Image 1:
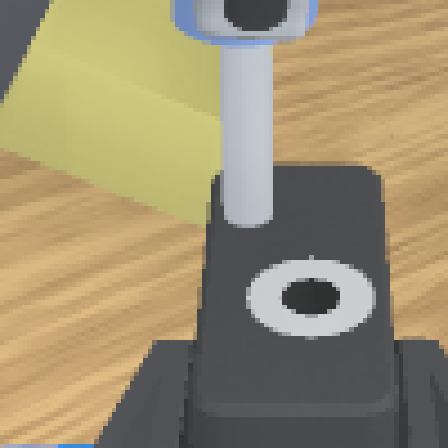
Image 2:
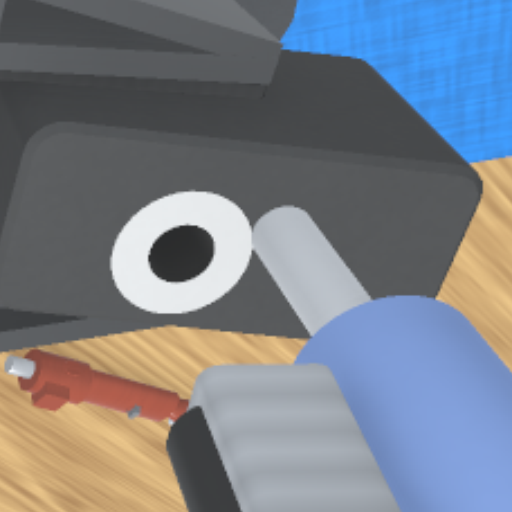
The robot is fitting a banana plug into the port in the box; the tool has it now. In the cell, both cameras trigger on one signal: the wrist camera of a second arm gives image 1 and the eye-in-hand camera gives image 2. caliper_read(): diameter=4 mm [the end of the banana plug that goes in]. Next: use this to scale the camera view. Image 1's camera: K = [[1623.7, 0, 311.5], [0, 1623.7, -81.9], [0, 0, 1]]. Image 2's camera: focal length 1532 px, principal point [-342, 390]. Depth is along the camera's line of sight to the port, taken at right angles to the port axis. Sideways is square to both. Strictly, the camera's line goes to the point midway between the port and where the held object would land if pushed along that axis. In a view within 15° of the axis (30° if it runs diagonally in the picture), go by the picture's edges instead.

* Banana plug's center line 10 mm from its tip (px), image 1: [246, 106]
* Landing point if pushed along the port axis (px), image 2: [257, 197]
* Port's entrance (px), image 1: [311, 296]
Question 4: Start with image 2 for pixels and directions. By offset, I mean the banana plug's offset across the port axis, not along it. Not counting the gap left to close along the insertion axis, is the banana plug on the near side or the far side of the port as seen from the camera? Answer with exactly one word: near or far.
near
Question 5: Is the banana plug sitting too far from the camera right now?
No
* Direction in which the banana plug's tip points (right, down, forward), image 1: [0.00, 0.92, 0.40]
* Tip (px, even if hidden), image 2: [278, 229]
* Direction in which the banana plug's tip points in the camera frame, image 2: [0.01, -0.56, 0.83]
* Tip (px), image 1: [248, 218]
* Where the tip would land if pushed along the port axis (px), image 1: [249, 267]
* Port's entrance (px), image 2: [181, 253]
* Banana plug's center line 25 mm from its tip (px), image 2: [432, 448]
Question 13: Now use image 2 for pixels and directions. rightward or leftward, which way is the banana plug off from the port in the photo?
rightward
